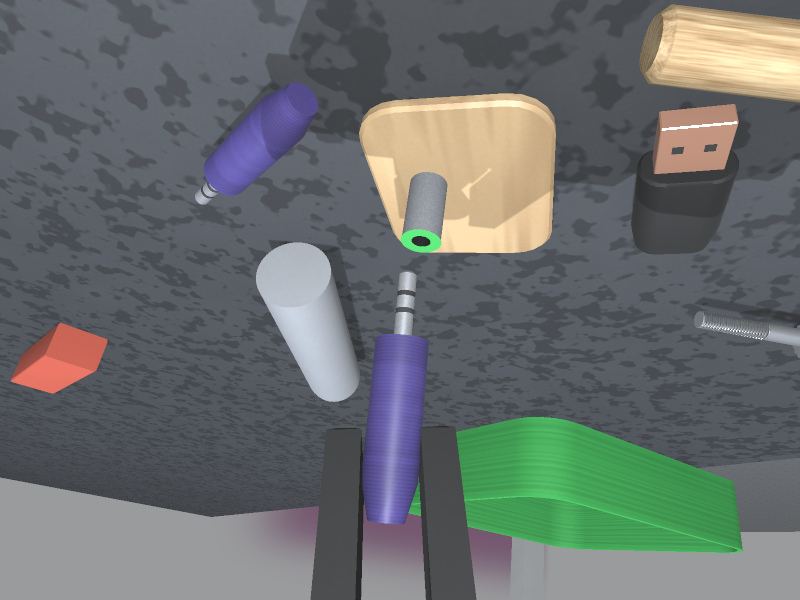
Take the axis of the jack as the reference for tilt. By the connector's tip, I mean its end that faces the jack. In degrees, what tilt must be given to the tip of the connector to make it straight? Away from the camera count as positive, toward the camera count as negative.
+10°
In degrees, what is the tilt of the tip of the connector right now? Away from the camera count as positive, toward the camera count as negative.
-10°
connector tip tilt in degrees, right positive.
-3
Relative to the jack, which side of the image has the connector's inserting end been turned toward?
Left
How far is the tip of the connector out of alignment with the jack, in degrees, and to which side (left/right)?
3 degrees, left
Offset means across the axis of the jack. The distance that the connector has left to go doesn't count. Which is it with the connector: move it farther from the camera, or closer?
Move it farther from the camera, 1.0 mm.
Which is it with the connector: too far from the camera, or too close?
Too close to the camera, 1.0 mm.
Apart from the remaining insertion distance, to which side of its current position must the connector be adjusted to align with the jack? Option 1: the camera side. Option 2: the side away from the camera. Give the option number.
2
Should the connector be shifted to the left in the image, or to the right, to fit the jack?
It should be shifted to the right.
